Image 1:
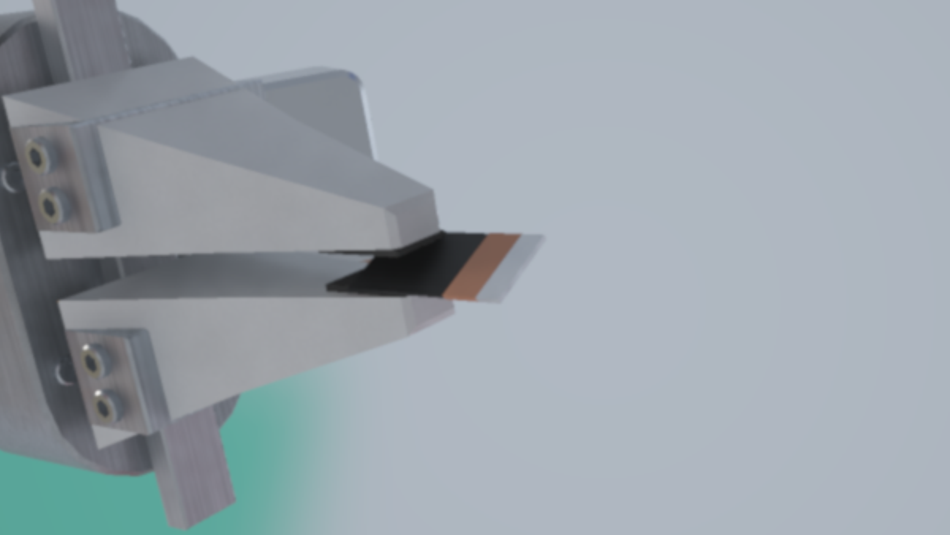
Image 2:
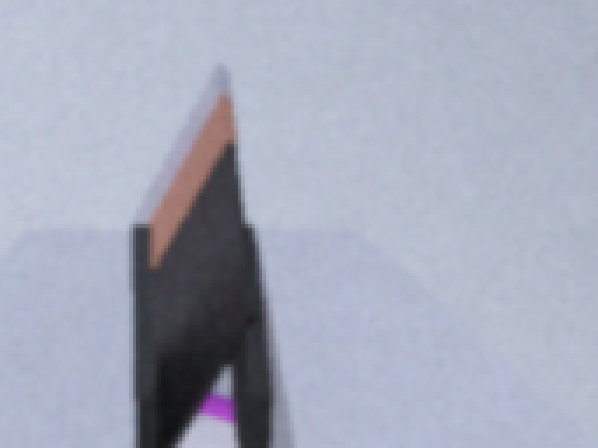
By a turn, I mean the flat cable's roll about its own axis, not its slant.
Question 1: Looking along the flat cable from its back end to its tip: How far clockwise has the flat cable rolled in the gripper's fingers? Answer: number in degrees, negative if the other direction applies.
25
